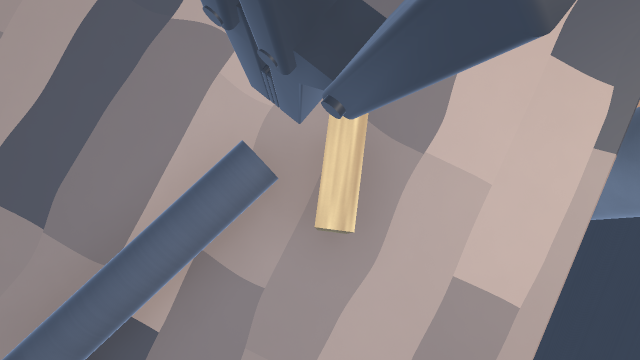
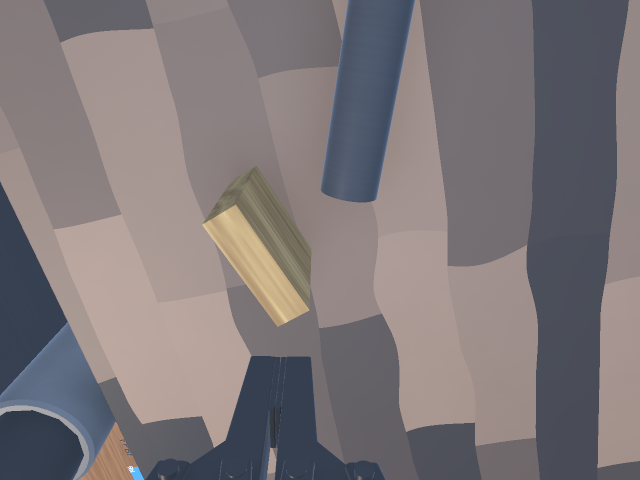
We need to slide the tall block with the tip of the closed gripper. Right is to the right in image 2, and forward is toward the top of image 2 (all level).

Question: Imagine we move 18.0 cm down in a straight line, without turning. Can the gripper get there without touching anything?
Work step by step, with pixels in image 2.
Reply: Path of the gripper's tip: (281, 375) to (300, 202)
Height above the table: 17.2 cm to -0.8 cm
After 9.1 cm, a finger hits the tall block at (281, 270).
Answer: No.
